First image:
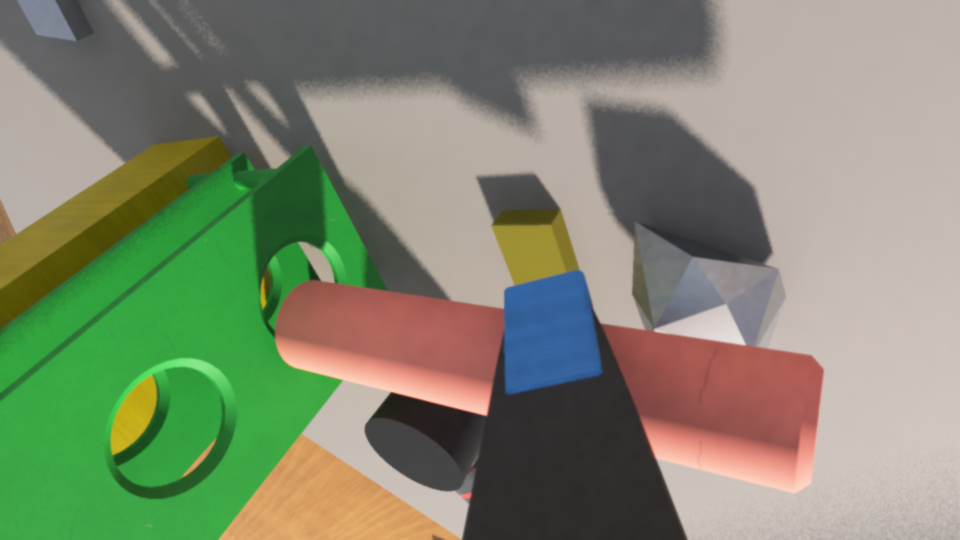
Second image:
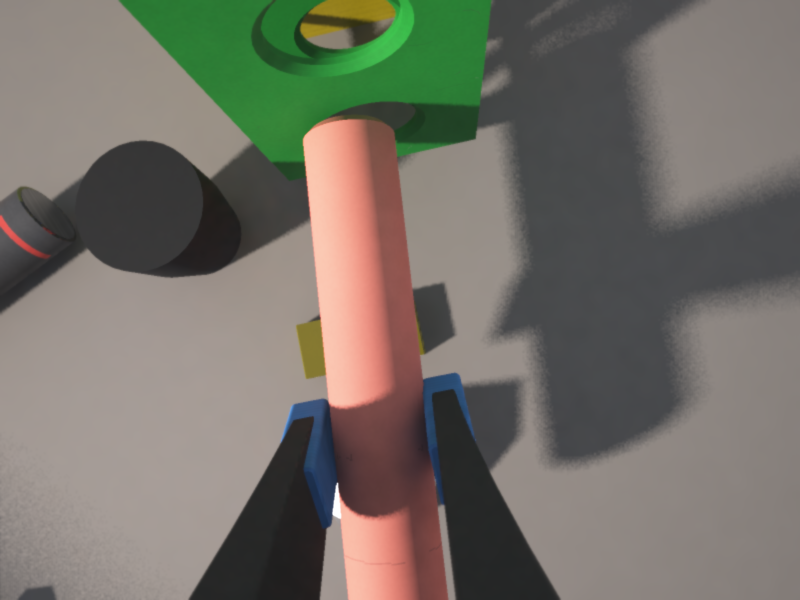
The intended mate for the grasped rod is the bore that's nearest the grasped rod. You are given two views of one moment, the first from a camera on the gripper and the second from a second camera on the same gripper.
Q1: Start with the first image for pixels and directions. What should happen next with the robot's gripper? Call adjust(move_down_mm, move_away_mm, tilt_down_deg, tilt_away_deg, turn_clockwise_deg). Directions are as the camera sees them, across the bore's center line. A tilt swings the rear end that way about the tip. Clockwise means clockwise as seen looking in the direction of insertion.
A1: adjust(-7.9, 1.1, -3, -4, 0)
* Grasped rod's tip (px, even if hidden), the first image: (304, 323)
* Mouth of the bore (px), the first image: (306, 291)
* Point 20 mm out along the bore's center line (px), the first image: (364, 296)
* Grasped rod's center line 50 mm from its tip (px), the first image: (476, 357)
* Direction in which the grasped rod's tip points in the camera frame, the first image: [-0.86, -0.10, 0.50]
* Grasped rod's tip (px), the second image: (348, 130)
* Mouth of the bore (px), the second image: (369, 129)
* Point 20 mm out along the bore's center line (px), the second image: (384, 205)
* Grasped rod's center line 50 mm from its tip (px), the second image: (370, 336)
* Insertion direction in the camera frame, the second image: [-0.19, -0.98, 0.11]
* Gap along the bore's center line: 2.0 mm
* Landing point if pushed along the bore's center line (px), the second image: (346, 123)
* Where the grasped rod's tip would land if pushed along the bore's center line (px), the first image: (298, 322)
